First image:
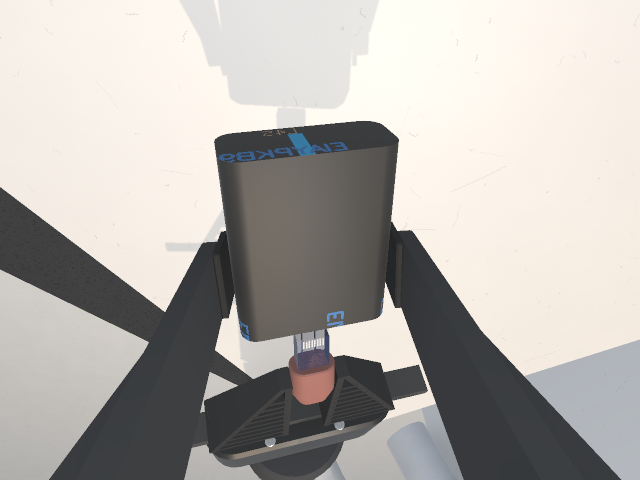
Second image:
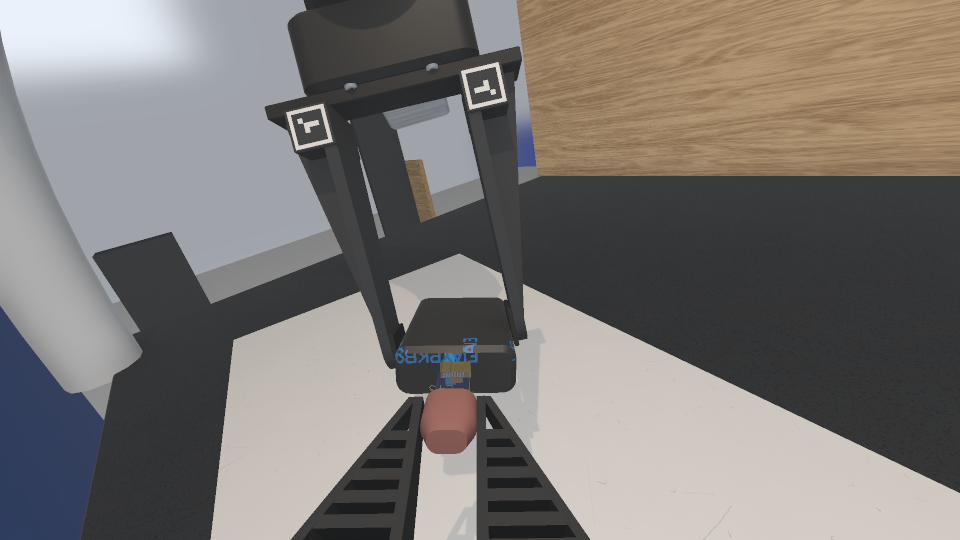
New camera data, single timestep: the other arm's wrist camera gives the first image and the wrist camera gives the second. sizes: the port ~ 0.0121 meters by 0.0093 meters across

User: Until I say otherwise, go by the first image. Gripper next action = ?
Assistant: It's lined up and straight, so slide it straight in.
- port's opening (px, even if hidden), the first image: (310, 316)
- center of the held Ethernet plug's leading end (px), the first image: (311, 332)
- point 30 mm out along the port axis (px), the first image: (311, 375)
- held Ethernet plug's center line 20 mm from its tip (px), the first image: (311, 370)
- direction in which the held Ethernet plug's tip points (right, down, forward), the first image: [-0.01, -0.84, -0.54]
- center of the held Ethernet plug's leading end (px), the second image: (454, 379)
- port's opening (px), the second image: (455, 369)
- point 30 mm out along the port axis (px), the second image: (449, 417)
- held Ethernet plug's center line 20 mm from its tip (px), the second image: (450, 412)
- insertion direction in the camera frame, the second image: [0.00, -0.24, 0.97]
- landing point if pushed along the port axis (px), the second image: (455, 369)
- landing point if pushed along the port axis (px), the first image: (310, 316)
